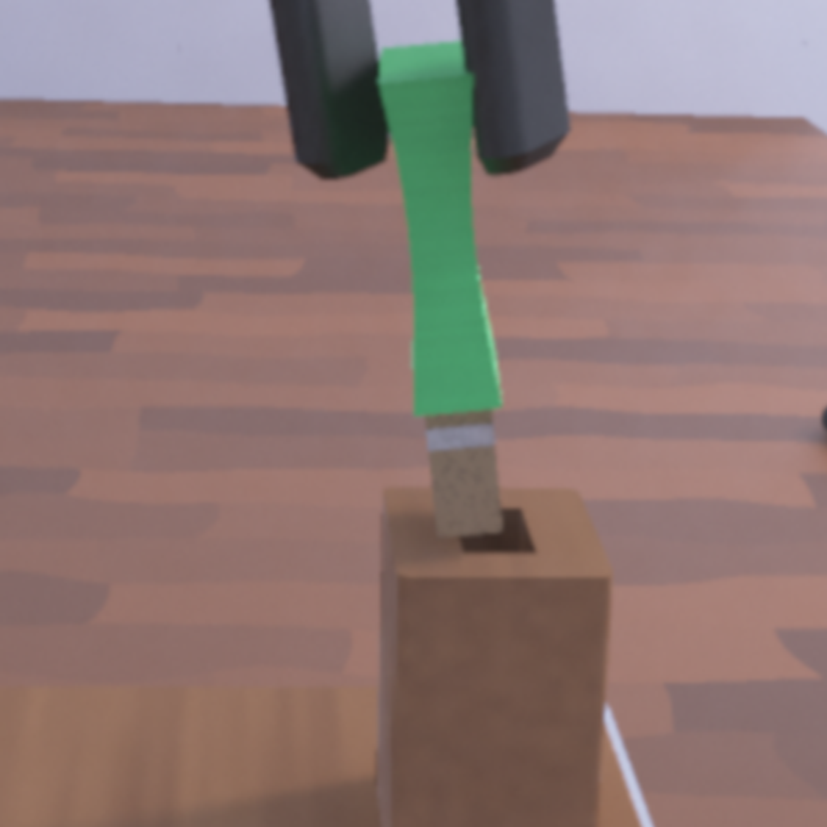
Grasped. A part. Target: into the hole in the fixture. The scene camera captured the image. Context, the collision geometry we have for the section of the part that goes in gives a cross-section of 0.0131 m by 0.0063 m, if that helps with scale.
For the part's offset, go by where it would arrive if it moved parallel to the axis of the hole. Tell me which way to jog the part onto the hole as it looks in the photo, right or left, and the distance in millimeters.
Right, 2.5 millimeters
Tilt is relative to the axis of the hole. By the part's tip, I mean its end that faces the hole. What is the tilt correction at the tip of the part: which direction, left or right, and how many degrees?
Left, 7°
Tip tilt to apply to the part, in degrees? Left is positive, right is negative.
+7°
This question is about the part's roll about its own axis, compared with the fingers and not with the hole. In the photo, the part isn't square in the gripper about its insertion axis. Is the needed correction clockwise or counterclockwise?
Clockwise
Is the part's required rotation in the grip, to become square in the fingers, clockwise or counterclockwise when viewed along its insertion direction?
Clockwise
